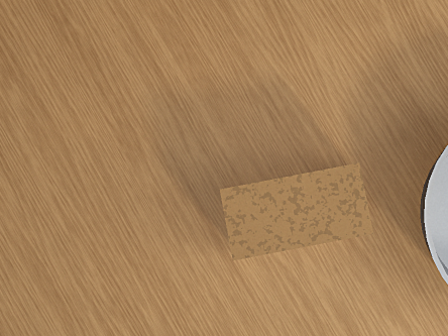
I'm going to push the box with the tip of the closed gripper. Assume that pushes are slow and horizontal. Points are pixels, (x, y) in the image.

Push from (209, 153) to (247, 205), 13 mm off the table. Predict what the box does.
It slides, and turns counterclockwise by about 15° (seen from above).

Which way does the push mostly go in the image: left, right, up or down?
down
